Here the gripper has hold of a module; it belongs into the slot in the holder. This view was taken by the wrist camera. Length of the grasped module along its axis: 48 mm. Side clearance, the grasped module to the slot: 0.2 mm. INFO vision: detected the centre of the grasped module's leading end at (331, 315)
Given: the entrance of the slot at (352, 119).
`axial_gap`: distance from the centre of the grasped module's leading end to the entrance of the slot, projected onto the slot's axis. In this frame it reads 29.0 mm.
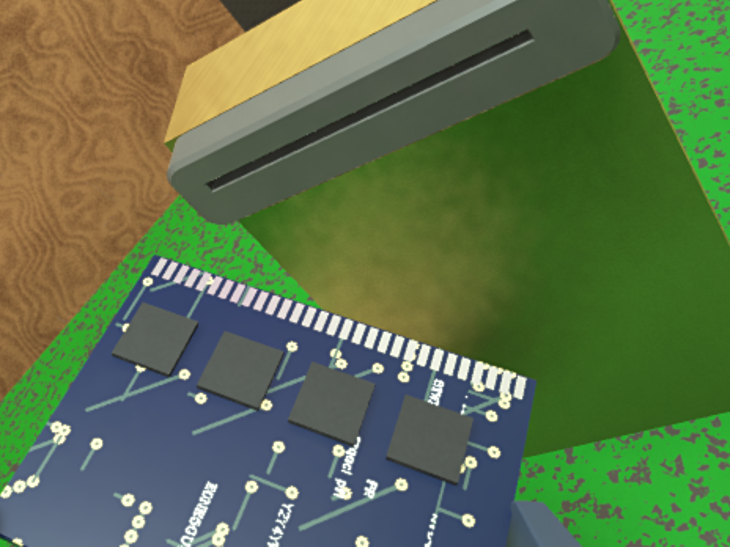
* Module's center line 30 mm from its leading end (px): (259, 491)
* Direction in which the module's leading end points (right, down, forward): [0.39, -0.66, 0.65]
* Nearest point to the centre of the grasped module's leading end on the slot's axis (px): (349, 244)
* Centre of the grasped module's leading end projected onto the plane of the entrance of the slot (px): (337, 189)
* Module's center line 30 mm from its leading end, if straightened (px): (324, 501)

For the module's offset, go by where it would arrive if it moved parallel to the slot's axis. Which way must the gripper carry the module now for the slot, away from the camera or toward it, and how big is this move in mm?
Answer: Toward the camera, 16.2 mm.

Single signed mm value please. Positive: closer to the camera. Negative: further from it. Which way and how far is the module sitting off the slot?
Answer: -16.2

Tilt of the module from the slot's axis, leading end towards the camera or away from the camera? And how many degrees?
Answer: Towards, 3°

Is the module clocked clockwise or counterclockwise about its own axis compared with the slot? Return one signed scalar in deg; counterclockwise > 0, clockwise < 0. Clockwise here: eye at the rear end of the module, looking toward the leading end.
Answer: -36

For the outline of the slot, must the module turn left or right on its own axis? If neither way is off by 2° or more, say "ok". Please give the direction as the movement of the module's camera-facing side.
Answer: Left

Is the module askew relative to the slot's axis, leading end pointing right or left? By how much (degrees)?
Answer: Right, 17°

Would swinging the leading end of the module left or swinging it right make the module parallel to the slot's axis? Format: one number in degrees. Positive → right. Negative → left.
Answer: -17

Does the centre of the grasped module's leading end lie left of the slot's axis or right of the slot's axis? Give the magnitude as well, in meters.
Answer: Left, 0.0022 m
